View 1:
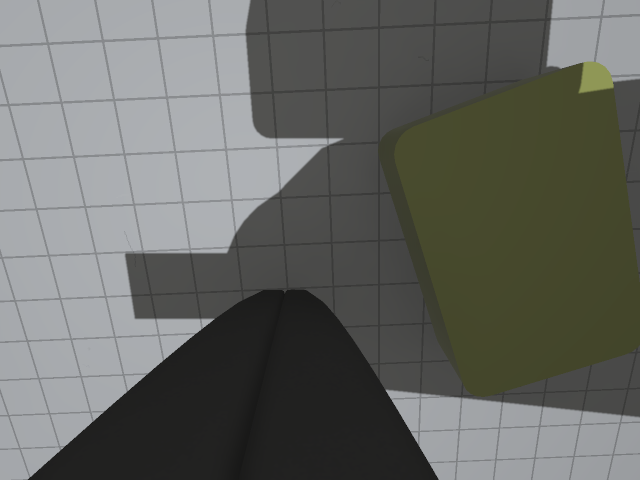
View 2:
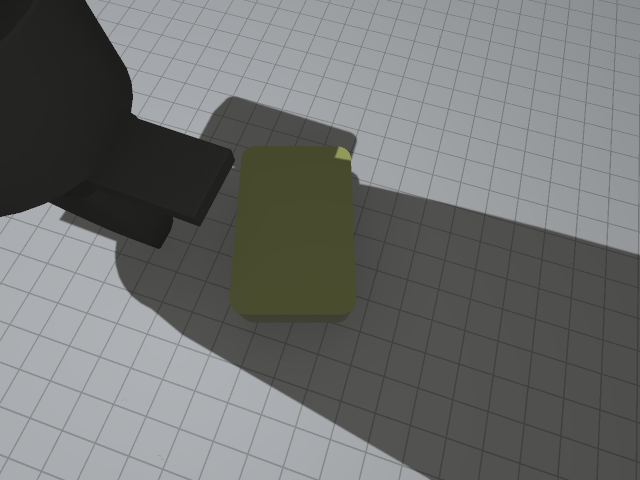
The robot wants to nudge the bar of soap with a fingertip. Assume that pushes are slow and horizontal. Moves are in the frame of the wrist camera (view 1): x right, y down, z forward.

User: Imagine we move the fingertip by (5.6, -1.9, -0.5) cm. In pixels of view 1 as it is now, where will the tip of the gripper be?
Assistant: (469, 244)

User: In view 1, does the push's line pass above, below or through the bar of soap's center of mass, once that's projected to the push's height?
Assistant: Through it

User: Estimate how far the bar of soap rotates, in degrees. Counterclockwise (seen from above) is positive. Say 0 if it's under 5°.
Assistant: 0

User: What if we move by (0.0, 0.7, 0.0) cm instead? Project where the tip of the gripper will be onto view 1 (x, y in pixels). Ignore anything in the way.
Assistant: (285, 328)
